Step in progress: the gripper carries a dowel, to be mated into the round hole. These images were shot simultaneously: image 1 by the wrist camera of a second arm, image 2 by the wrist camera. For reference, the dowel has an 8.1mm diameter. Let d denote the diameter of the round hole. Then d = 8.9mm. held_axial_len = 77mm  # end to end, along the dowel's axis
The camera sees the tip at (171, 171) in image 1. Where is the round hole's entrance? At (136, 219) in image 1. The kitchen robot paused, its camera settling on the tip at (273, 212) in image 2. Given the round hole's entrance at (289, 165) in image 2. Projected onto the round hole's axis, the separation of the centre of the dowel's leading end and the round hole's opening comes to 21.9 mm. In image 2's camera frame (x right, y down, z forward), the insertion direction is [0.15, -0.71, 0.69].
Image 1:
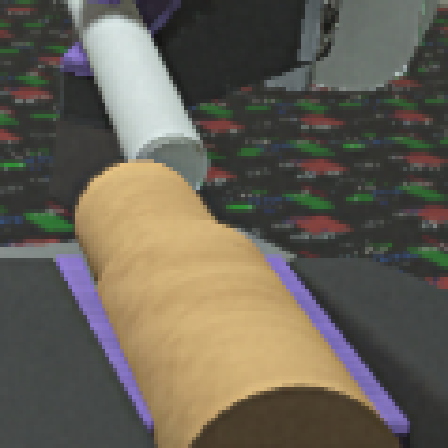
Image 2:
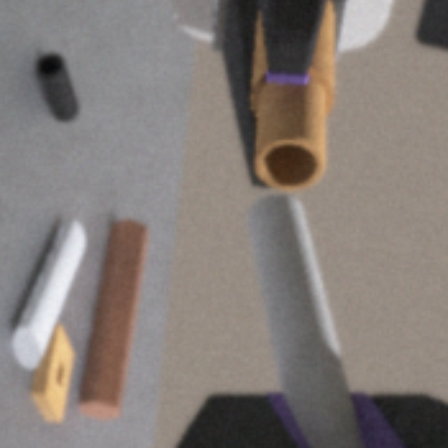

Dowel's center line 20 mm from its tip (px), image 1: (135, 86)
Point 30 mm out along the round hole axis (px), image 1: (82, 123)
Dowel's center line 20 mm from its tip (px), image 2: (296, 311)
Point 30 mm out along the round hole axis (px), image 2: (284, 292)
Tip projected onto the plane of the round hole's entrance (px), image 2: (278, 123)
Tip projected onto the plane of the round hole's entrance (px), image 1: (224, 247)
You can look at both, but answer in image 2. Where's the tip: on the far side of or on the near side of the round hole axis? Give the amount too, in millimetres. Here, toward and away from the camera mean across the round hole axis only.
Near side, 8.4 mm
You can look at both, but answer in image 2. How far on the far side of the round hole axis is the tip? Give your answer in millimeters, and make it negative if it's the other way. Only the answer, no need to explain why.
-8.4
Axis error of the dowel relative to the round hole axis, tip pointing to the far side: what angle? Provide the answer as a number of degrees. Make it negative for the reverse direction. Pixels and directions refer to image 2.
-1
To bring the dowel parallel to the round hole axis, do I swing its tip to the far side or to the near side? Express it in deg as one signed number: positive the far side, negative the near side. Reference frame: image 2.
1
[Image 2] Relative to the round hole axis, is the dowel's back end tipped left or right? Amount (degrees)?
Right, 11 degrees
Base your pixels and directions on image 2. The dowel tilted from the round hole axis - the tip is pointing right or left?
Left
